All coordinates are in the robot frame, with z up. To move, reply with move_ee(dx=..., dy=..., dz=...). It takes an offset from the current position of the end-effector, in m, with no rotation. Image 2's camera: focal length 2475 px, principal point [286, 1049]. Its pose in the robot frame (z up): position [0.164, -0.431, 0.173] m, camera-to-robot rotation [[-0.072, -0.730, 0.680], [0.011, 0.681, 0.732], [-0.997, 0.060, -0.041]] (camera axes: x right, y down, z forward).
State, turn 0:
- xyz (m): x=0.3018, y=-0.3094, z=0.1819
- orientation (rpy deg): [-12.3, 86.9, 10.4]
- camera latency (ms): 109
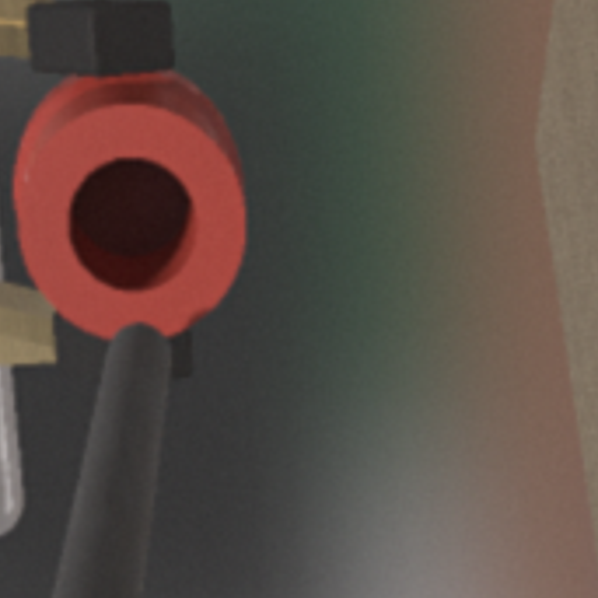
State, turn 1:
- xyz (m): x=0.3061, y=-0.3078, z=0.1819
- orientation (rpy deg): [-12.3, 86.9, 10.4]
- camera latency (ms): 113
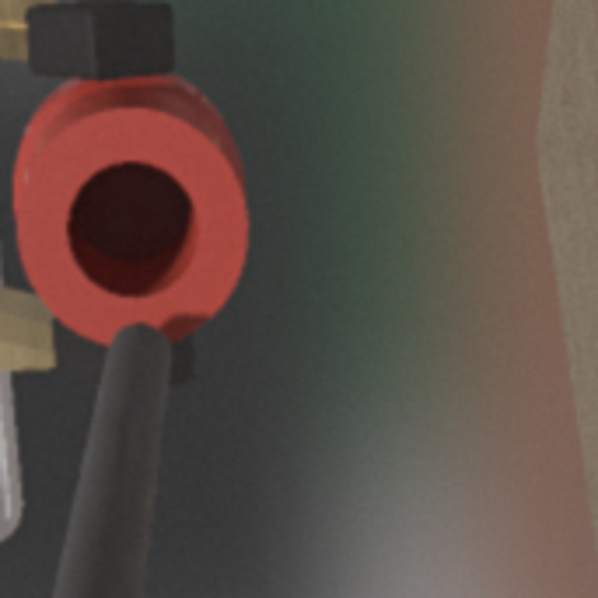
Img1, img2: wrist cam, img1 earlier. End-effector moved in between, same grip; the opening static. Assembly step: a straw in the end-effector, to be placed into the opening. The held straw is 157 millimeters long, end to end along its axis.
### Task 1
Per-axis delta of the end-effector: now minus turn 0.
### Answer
x=0.0043, y=0.0016, z=0.0000
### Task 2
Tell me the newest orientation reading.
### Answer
[-12.3, 86.9, 10.4]
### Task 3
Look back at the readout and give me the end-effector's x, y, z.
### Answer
x=0.3061, y=-0.3078, z=0.1819
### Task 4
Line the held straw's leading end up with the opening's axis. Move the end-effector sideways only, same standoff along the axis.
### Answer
move_ee(dx=0.0050, dy=-0.0131, dz=-0.0001)
